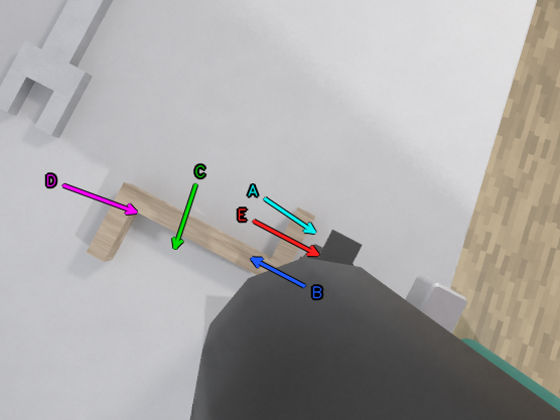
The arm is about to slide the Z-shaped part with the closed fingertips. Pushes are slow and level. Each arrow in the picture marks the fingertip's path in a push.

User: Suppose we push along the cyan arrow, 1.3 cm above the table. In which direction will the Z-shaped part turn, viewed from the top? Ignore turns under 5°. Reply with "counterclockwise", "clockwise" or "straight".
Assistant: clockwise
